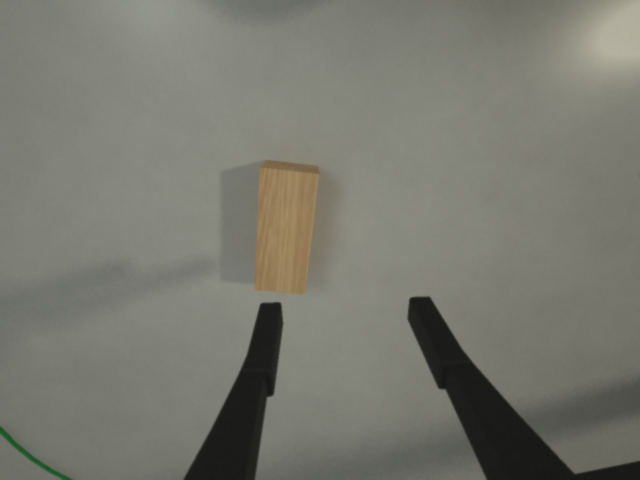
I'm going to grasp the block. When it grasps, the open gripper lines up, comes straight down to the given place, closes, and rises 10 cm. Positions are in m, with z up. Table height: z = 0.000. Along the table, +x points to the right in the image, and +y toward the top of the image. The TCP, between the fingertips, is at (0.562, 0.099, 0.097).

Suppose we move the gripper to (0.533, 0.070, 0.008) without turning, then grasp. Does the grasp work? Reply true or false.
true
